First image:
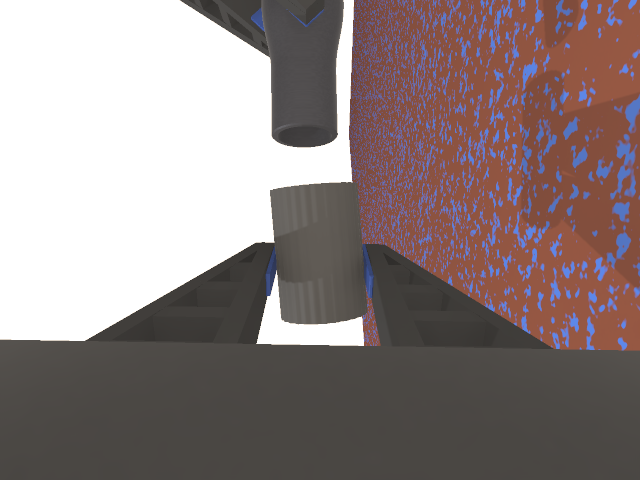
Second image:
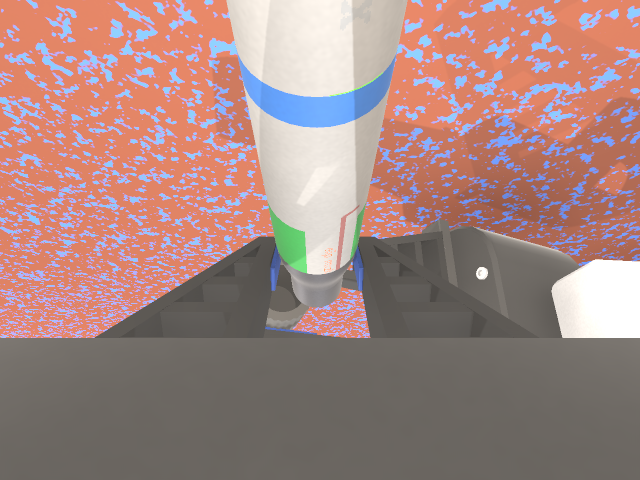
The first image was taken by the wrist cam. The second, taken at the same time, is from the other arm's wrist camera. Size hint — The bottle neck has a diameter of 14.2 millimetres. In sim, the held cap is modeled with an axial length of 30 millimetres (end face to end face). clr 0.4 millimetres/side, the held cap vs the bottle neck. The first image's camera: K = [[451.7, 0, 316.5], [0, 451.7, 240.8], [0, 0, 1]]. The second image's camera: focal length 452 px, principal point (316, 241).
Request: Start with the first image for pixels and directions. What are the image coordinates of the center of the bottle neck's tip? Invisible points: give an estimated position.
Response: (304, 136)
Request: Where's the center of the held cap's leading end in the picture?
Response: (313, 187)
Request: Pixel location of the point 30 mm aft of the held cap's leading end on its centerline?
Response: (324, 313)
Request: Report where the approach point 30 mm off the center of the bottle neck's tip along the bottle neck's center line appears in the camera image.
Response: (306, 276)
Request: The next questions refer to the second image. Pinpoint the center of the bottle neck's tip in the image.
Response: (316, 284)
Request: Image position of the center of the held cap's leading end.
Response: (282, 288)
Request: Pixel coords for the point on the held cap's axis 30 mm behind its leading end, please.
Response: (273, 308)
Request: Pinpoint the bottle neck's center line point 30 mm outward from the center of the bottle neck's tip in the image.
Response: (316, 311)
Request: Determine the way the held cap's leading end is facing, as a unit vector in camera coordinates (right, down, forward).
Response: [0.18, -0.34, -0.92]
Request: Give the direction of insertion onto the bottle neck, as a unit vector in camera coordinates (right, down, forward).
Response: [0.00, -0.41, -0.91]
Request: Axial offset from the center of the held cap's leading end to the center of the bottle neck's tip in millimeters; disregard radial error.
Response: 8 mm
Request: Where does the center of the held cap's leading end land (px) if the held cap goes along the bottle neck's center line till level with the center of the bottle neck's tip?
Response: (280, 278)
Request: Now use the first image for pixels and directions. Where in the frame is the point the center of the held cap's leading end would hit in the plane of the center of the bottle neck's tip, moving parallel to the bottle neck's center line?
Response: (313, 152)
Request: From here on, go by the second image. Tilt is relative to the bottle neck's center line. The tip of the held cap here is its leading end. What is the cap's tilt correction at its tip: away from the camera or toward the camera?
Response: The tip needs 5° away from the camera.
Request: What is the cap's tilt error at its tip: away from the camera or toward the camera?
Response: The tip is off by 5° toward the camera.
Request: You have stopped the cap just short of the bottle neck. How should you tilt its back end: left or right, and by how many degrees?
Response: Right, 10°
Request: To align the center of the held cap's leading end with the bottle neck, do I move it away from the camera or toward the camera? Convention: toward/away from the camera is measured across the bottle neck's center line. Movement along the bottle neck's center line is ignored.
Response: Toward
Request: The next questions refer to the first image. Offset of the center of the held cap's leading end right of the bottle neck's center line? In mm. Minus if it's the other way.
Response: 2
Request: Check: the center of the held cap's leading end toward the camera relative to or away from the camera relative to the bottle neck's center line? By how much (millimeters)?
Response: Away, 11 mm
